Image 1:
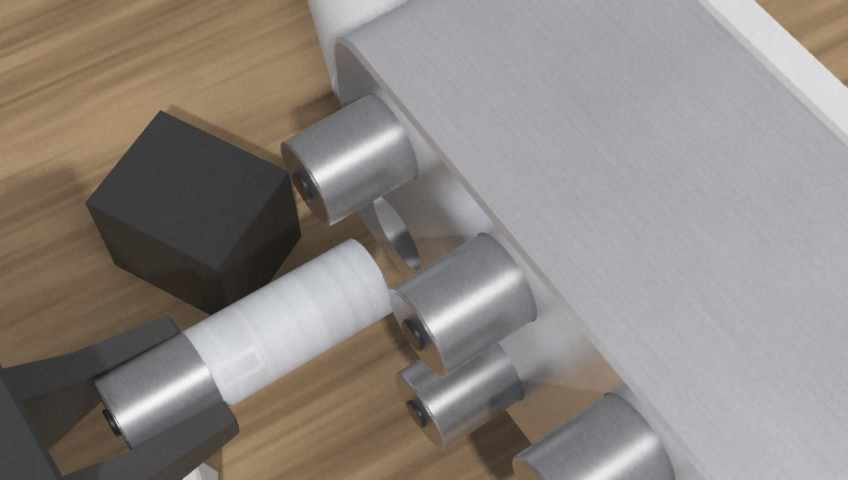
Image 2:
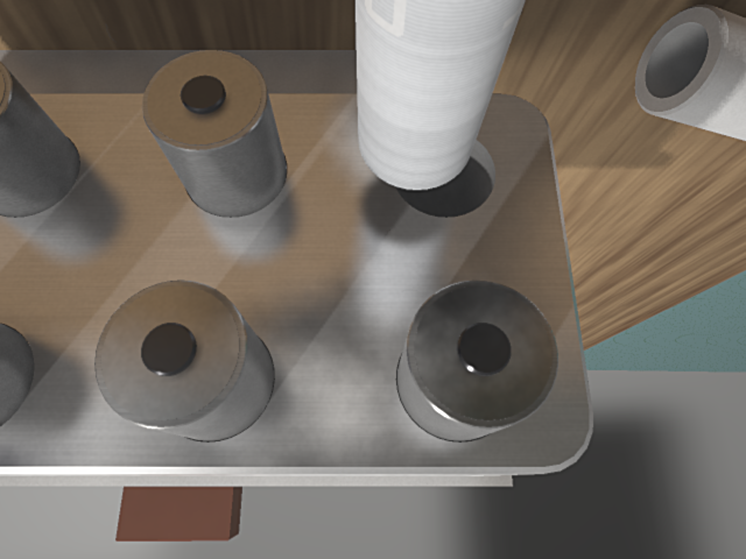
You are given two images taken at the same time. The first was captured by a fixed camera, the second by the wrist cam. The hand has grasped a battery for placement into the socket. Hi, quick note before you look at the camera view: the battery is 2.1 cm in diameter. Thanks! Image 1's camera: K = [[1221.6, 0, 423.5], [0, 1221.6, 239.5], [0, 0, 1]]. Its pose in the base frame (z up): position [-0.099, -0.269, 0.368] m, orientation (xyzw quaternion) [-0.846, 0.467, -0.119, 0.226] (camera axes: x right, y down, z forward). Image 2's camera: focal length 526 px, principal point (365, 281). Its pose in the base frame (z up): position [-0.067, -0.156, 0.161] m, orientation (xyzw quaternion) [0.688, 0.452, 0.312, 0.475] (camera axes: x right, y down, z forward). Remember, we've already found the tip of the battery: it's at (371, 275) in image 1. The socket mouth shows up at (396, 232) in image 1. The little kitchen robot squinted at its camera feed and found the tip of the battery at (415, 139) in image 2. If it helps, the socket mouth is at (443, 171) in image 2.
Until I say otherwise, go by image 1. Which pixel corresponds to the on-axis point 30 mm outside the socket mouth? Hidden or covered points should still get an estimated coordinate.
(295, 293)

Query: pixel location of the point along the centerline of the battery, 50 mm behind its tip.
(191, 377)

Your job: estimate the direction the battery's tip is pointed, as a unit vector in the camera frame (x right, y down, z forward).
[0.83, -0.47, 0.31]

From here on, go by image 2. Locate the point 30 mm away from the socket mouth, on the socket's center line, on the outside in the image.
(470, 64)

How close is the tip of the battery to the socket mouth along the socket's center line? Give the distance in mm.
12 mm

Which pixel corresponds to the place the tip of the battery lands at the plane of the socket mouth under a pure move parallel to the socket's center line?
(409, 175)

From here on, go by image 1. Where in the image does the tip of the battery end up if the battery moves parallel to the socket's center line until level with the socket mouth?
(412, 250)

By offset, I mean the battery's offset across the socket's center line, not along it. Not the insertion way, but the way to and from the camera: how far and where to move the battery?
4 mm farther from the camera

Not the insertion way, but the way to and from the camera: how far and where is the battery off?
4 mm too close to the camera

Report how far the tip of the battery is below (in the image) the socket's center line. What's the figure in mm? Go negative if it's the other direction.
+6

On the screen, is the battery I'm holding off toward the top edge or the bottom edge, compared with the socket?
bottom

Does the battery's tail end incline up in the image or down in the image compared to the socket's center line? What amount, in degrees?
up, 1°

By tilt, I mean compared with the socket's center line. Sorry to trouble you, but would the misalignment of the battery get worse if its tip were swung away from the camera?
Yes

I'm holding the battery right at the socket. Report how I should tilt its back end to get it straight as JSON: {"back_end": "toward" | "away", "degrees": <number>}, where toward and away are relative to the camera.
{"back_end": "away", "degrees": 2}

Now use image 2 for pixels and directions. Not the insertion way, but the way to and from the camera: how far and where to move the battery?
3 mm farther from the camera
